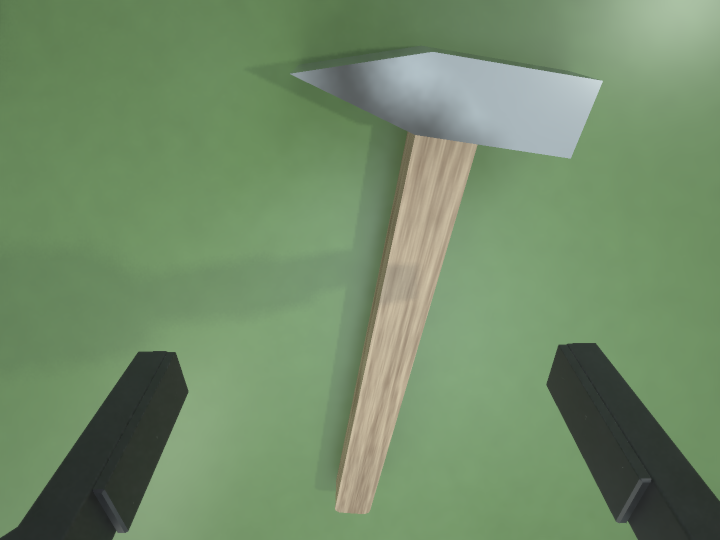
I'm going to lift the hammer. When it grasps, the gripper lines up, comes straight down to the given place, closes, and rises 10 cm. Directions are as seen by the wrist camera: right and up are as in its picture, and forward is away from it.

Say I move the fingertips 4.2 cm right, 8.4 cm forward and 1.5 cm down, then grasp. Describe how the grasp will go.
It swings in the fingers, since they grip too far from its center of mass.

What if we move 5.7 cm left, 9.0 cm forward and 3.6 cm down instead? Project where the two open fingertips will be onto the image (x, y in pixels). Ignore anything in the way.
[143, 399] and [354, 395]

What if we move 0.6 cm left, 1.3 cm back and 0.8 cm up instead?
[138, 351] and [551, 344]

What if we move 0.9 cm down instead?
[183, 402] and [551, 395]
